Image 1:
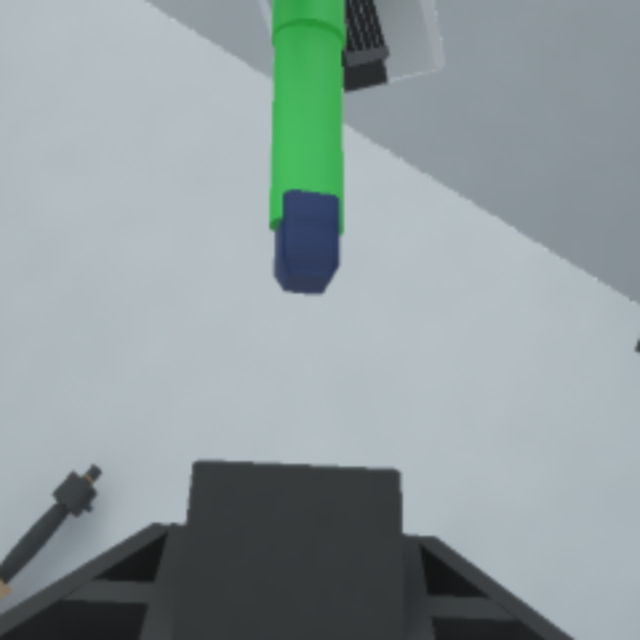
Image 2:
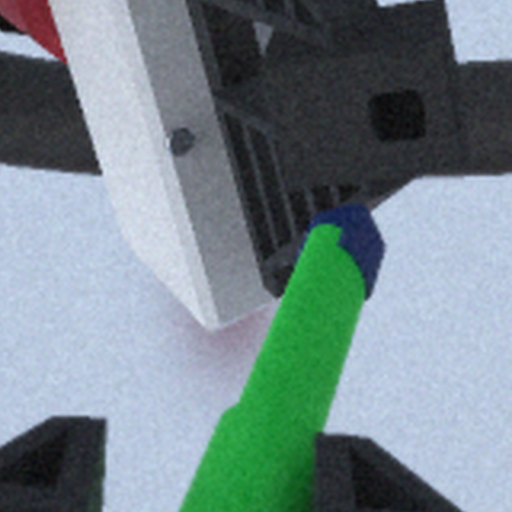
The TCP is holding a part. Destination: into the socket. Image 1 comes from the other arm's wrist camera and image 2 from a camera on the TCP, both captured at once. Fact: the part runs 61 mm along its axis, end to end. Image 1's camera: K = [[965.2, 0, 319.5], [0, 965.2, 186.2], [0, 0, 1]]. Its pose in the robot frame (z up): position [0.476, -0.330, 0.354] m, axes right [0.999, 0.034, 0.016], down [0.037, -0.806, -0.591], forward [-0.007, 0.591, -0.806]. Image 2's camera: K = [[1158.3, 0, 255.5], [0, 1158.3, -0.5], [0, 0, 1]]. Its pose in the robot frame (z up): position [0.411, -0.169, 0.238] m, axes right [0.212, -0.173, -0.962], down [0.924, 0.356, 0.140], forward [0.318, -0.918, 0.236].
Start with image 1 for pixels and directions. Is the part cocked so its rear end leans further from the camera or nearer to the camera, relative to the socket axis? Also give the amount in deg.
nearer, 6°
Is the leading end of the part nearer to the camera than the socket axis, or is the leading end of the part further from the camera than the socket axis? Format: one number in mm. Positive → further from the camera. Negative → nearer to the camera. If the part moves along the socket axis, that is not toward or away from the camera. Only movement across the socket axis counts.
-4
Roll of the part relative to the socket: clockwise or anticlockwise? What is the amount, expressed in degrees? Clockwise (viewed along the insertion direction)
anticlockwise, 13°
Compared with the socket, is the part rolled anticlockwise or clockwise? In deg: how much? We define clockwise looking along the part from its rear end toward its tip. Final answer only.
anticlockwise, 13°
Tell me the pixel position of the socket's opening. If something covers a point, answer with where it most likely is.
(296, 524)
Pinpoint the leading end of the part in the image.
(306, 284)
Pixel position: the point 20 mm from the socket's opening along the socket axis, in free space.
(304, 343)
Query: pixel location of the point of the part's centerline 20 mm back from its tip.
(307, 136)
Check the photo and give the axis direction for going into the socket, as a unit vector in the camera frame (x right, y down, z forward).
[-0.03, 0.79, -0.61]
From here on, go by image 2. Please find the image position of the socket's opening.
(397, 116)
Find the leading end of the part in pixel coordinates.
(351, 225)
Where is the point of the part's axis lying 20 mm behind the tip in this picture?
(310, 338)
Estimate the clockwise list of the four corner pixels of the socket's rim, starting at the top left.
(365, 95), (419, 87), (430, 136), (376, 144)
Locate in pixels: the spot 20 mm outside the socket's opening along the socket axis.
(390, 197)
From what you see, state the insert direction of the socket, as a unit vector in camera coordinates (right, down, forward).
[0.15, -0.35, 0.92]
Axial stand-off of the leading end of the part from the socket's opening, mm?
25 mm
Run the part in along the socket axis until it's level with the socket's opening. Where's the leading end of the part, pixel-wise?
(367, 119)
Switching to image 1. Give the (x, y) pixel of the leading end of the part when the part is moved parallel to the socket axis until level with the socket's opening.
(295, 511)
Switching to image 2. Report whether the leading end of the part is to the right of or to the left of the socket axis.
left
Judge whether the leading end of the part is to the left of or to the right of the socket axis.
left
